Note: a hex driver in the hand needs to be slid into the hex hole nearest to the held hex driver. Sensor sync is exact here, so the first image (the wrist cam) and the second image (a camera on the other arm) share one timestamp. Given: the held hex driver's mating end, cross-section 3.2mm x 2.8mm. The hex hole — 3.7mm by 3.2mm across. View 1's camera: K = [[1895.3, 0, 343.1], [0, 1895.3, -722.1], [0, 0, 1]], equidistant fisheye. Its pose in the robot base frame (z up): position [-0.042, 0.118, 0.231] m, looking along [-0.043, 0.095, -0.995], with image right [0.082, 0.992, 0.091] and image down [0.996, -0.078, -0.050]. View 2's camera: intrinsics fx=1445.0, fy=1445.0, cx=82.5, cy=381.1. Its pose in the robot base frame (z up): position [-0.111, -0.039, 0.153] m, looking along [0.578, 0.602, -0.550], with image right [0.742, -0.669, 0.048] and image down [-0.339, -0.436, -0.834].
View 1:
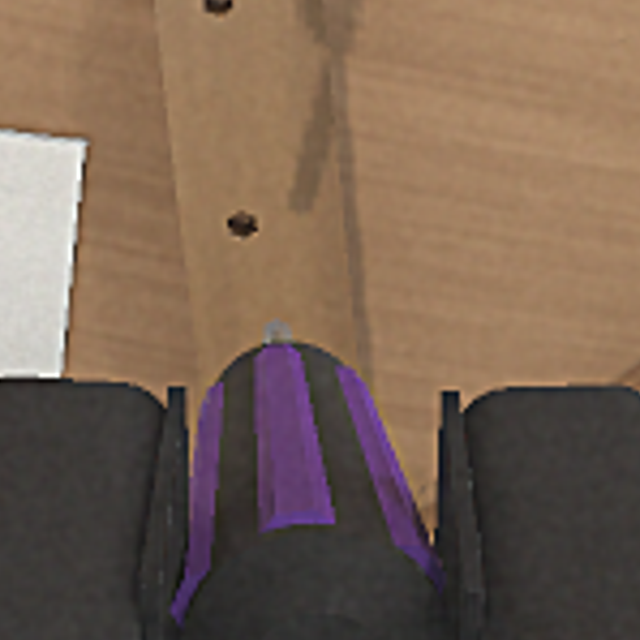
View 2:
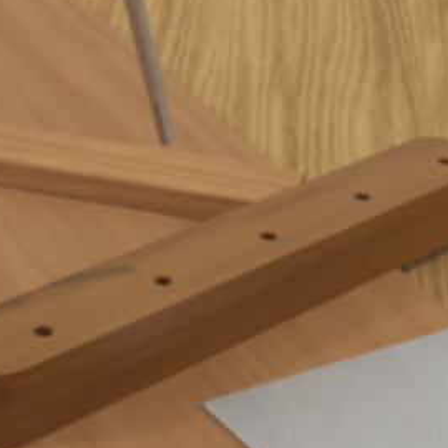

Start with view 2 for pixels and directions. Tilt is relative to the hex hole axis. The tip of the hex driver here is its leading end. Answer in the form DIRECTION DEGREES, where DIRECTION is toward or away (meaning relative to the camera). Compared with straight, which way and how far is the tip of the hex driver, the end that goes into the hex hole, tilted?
away 16.5

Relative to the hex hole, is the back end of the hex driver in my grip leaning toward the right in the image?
No

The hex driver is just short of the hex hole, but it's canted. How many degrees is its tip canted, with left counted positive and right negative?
-14.3°

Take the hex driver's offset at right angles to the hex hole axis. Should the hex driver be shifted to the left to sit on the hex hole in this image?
No

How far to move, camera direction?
2.0 mm toward the camera.

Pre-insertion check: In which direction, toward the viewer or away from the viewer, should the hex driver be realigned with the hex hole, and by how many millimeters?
Toward the viewer, 2.0 mm

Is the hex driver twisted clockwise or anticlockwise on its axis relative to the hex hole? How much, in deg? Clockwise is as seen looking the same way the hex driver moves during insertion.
Hard to tell from this view: probably between 38.0° clockwise and 1.0° anticlockwise. A closer look or another angle would help.
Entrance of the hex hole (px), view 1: [242, 225]
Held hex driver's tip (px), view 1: [276, 332]
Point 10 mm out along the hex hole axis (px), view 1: [246, 263]
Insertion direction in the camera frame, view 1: [-0.09, 0.05, 0.99]
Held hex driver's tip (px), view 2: [167, 141]
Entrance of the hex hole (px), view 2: [163, 280]
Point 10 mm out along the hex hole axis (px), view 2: [167, 231]
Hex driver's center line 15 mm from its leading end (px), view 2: [150, 71]
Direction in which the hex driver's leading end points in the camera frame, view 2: [0.23, 0.65, 0.73]
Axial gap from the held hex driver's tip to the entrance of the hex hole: 26.3 mm
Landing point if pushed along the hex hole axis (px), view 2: [156, 274]
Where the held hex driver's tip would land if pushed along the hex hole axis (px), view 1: [263, 227]
